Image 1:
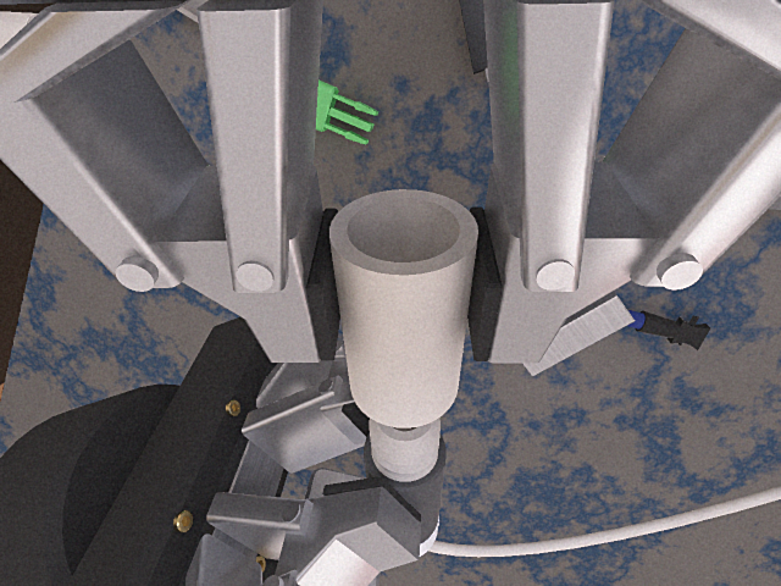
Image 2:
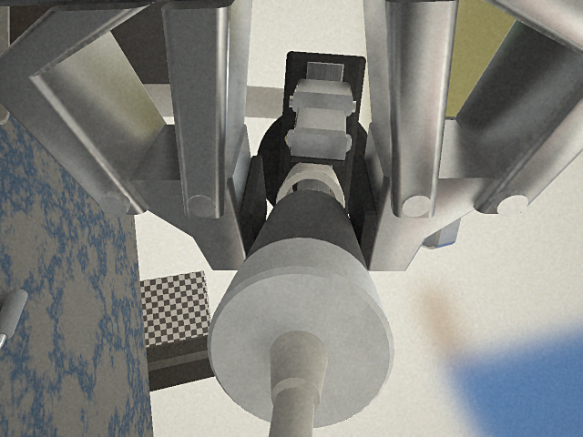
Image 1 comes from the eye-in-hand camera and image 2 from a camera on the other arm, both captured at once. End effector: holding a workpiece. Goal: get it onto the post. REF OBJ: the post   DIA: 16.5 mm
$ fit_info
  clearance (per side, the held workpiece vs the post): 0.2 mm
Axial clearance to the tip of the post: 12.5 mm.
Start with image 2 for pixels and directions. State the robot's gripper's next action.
It's lined up and straight, so slide it straight on.

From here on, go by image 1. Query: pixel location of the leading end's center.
(404, 380)

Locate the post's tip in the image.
(404, 414)

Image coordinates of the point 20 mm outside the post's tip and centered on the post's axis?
(404, 357)

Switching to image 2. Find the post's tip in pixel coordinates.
(309, 214)

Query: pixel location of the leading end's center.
(310, 204)

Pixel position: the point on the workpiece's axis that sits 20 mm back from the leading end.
(311, 193)

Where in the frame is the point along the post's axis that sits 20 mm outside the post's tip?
(310, 200)

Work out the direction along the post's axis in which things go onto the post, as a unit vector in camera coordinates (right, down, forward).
[-0.07, 0.26, -0.96]

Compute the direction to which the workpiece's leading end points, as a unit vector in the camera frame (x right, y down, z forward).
[-0.07, 0.26, -0.96]

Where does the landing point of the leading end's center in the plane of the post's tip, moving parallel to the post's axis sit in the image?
(309, 214)

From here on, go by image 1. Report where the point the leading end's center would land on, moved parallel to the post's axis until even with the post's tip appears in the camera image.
(404, 414)
